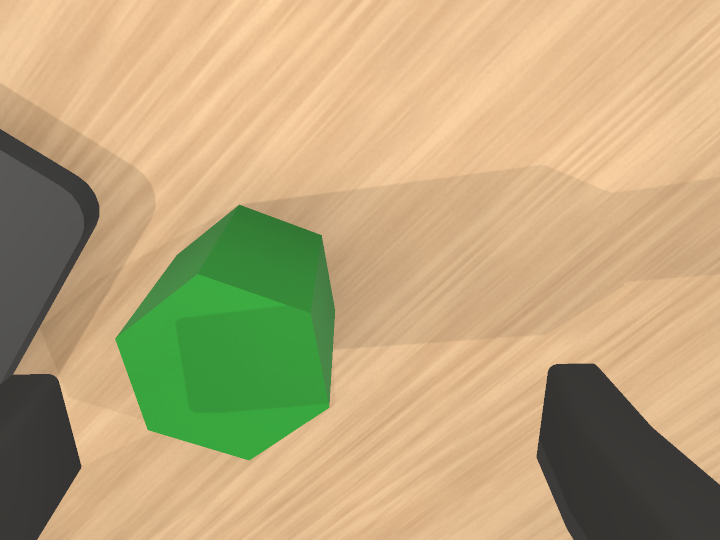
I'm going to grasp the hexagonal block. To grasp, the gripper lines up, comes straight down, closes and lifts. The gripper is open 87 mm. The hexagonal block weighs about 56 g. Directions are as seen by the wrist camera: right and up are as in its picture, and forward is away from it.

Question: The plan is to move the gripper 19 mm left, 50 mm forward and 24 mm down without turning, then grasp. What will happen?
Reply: The fingers miss it, and close on air.

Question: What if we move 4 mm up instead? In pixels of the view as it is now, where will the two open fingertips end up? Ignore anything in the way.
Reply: (70, 403) and (541, 394)

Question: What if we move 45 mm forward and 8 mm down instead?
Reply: (156, 408) and (488, 401)

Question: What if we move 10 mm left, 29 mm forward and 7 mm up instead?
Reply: (88, 361) and (460, 354)

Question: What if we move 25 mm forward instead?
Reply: (125, 395) and (507, 387)
